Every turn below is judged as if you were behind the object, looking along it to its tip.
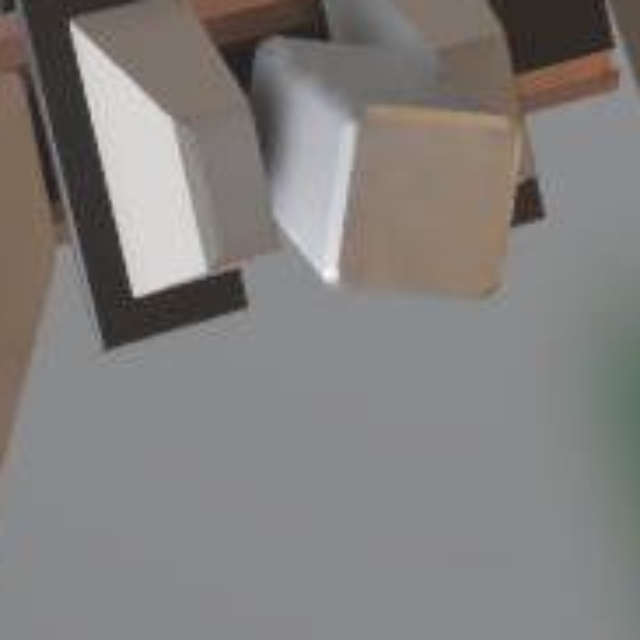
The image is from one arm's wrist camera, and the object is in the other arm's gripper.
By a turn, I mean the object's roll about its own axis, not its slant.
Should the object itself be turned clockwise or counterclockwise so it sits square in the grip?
Clockwise
